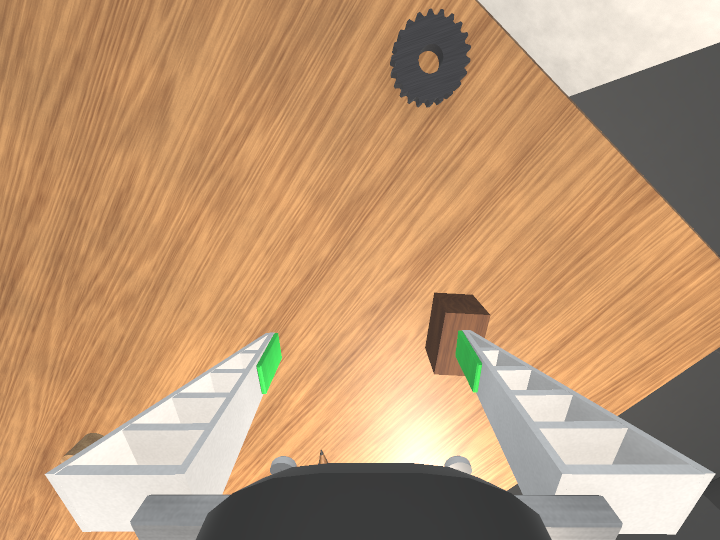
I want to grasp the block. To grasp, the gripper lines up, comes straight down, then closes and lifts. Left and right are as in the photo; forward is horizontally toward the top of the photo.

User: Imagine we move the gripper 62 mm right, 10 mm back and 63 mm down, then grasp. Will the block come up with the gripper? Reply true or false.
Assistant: true

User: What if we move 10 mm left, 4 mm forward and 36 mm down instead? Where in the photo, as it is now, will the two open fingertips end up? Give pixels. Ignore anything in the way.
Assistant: (279, 302) and (419, 299)

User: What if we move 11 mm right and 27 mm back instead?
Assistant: (307, 390) and (471, 388)

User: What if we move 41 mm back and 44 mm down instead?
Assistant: (306, 356) and (427, 355)

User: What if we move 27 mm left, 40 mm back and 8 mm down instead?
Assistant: (242, 397) and (392, 395)
